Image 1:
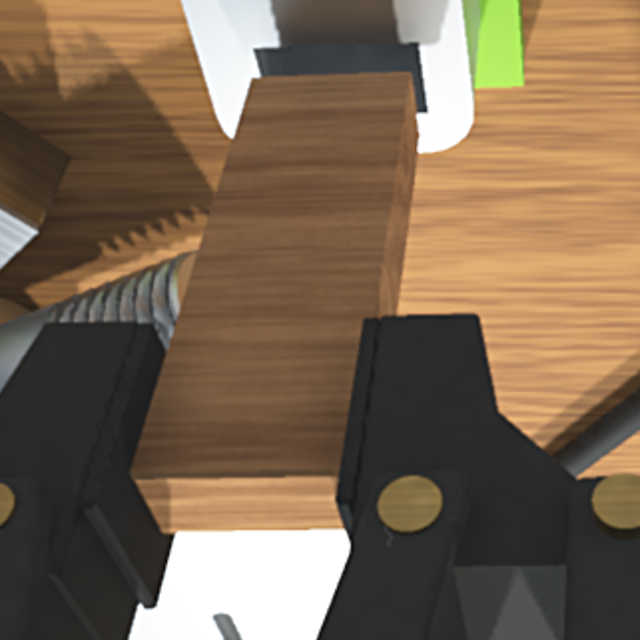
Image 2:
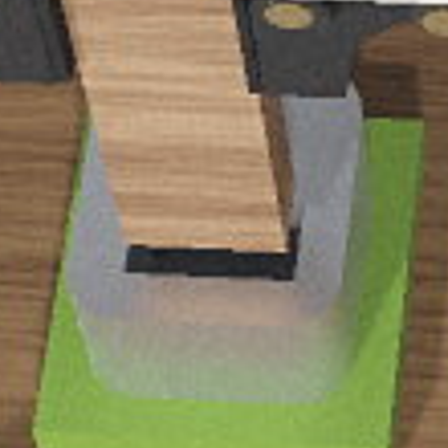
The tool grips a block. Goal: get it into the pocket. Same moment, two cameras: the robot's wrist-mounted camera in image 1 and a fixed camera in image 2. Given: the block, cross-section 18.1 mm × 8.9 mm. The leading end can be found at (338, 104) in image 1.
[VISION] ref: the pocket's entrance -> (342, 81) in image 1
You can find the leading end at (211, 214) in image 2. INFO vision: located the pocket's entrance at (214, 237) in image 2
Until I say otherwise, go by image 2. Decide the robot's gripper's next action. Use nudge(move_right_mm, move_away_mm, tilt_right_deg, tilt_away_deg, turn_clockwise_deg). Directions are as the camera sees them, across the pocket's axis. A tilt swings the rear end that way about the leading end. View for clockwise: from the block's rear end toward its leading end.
nudge(-0.2, -0.2, 0, 0, 0)
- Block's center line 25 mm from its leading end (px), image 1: (305, 258)
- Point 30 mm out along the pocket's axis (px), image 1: (303, 261)
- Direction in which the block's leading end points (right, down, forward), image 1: [0.02, -0.73, 0.68]
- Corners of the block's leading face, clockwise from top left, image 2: (140, 179), (292, 187), (283, 250), (130, 242)
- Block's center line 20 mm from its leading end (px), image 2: (192, 124)
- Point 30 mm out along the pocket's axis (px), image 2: (185, 100)
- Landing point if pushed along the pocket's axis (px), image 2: (216, 235)
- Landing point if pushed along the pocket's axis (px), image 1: (343, 79)
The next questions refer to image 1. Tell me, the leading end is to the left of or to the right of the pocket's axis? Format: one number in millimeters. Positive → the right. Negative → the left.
0
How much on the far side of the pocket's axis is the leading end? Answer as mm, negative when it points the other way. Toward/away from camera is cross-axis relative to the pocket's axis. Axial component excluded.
0
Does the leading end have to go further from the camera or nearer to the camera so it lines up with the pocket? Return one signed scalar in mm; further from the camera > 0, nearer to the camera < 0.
0
